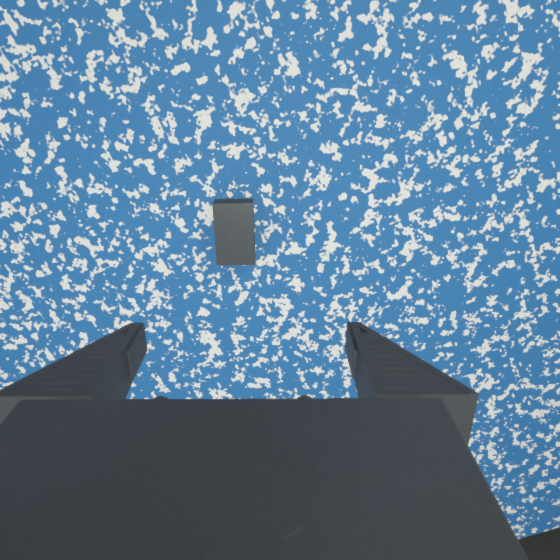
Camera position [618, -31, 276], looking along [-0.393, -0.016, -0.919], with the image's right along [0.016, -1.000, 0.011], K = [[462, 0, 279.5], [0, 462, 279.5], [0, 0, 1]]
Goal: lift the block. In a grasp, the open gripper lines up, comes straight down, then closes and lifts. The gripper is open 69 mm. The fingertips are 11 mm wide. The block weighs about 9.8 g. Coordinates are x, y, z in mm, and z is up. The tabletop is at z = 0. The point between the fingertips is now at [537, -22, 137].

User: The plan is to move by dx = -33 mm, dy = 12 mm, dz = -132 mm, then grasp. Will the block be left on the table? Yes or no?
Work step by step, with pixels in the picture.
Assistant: Open fingertips: [184, 276] and [293, 276]
Their height above the table: 5 mm
Way in: clear.
Between the pads: nothing. They close 5 mm to the side of it.
Answer: Yes

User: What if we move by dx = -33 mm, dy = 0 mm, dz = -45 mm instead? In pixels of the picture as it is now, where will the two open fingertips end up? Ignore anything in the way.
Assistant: [178, 348] and [326, 348]

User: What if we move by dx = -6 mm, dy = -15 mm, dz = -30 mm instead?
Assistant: [202, 313] and [370, 312]

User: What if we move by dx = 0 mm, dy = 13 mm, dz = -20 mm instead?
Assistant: [125, 310] and [304, 309]

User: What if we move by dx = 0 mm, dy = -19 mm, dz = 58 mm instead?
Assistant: [163, 465] and [462, 463]
